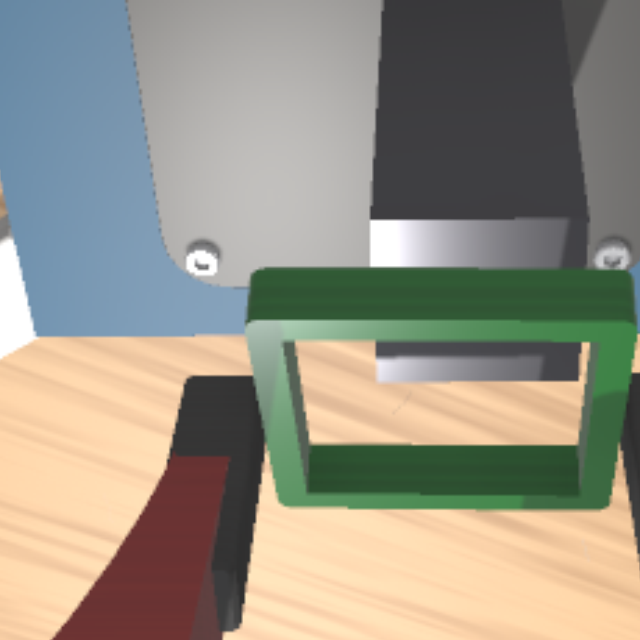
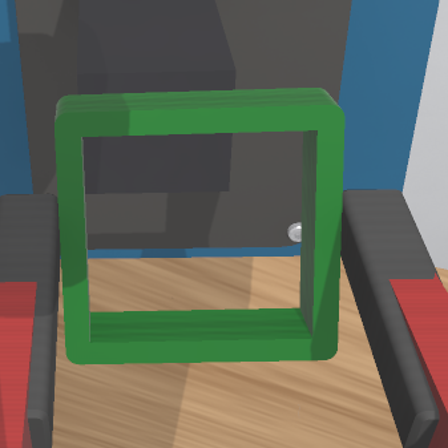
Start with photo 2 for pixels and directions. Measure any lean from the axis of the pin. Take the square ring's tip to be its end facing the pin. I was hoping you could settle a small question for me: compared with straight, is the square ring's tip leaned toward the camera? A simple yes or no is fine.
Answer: No

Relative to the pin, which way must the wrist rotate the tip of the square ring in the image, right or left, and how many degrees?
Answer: Right, 2 degrees

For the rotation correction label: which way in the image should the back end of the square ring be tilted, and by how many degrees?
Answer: Left, 2°

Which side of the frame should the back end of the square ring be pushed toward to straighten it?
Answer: Left

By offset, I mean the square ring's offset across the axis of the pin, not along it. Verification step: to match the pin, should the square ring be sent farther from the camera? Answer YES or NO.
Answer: NO

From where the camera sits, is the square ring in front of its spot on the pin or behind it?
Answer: behind

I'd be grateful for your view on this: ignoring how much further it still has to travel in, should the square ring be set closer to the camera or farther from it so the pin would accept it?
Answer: closer

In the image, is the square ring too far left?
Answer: No

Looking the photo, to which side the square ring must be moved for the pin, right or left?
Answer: Left
